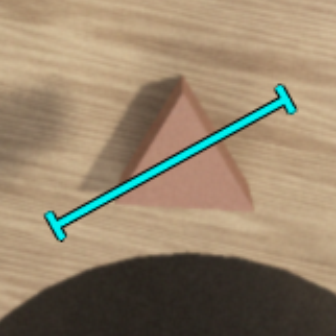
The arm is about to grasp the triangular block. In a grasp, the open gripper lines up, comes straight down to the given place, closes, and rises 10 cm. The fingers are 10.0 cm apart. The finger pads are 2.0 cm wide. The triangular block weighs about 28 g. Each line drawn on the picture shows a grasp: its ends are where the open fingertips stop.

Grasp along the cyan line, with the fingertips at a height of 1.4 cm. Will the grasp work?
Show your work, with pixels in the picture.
Open fingertips: (55, 225) and (285, 99)
Way in: clear.
The fingers overlap it by 1.5 cm from their tips.
Width at the pads: 4.2 cm
Once gripped, the pads press on it head-on.
Weight: about 28 g
Center of mass: (183, 156), 0.6 cm horizontally from the middle of where it's gripped
The pads can hold that.
Answer: Yes.
